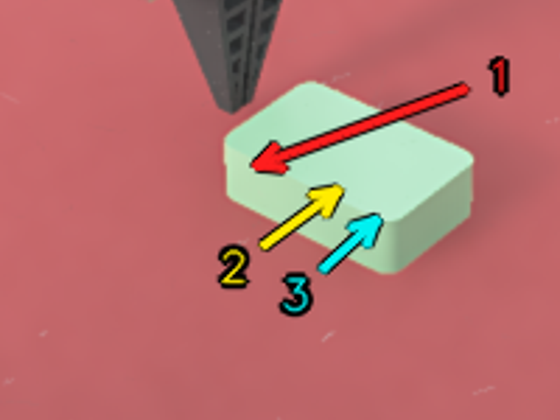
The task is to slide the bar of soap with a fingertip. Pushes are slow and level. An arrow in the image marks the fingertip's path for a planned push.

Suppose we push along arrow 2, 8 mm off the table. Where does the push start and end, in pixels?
From (264, 245) to (337, 190)

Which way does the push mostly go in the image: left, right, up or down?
right

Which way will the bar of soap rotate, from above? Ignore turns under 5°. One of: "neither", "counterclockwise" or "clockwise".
neither
